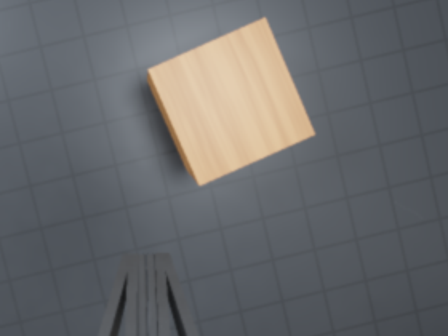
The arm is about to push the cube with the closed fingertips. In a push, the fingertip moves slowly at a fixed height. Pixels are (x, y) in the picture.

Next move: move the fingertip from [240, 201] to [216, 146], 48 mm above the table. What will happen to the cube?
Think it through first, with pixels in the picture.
In the picture, it goes mostly up.
The center of mass is at [221, 104]. Projected to the push's height, it's at [228, 102].
The push's line passes left of the center of mass.
Pushing up, left of the center of mass, turns it clockwise.
Answer: It slides, and turns clockwise by about 15° (seen from above).
